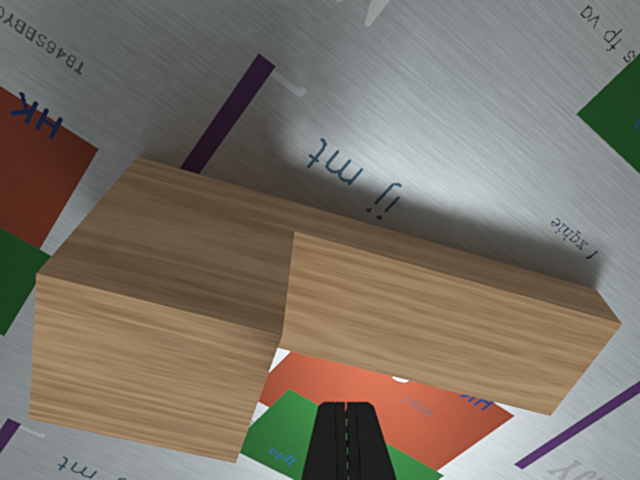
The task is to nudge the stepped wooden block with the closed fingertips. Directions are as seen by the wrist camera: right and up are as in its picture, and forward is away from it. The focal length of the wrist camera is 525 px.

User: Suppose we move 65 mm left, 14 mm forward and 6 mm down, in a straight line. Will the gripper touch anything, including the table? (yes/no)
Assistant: yes

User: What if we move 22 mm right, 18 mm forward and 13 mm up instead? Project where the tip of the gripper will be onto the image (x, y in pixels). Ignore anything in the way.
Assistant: (423, 339)

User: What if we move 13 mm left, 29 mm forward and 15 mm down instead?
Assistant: (294, 427)

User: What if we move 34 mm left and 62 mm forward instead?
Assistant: (240, 351)
